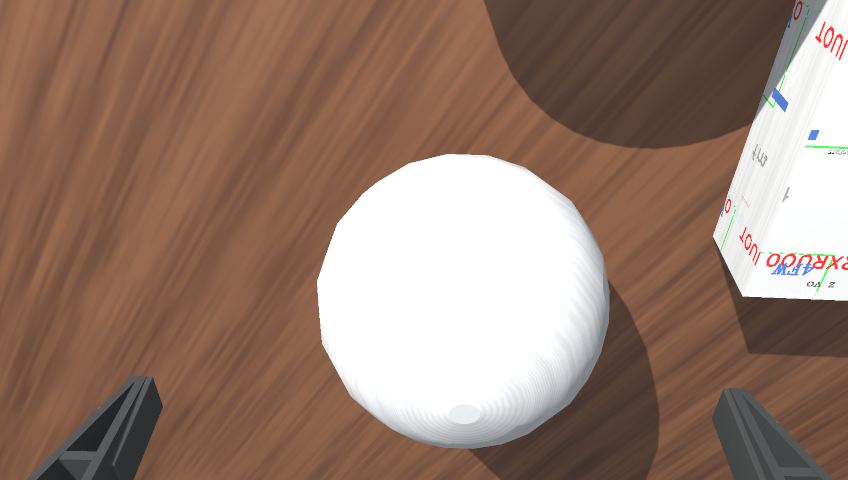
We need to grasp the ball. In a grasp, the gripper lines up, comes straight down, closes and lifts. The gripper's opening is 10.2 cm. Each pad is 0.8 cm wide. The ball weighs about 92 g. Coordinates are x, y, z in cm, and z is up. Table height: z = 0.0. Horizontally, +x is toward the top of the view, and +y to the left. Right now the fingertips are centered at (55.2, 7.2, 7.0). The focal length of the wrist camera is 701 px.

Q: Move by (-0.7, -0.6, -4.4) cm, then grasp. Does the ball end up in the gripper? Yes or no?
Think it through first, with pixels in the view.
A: Open fingertips: (251, 268) and (678, 275)
Their height above the table: 2.6 cm
Way in: clear.
The fingers overlap it by 4.1 cm from their tips.
Width at the pads: 6.5 cm
Once gripped, the pads press on it head-on.
Weight: about 92 g
Center of mass: (461, 298), 0.3 cm horizontally from the middle of where it's gripped
The pads can hold that.
Answer: Yes

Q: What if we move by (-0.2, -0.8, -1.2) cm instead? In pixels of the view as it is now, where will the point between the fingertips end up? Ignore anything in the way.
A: (479, 356)

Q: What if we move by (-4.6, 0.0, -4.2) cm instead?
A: (435, 386)

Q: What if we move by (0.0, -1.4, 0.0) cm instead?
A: (514, 398)

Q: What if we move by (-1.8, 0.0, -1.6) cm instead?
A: (435, 393)

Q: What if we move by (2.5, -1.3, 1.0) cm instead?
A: (520, 343)

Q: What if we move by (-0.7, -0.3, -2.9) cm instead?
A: (451, 315)

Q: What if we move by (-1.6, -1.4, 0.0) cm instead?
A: (507, 452)

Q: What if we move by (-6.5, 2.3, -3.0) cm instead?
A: (349, 465)
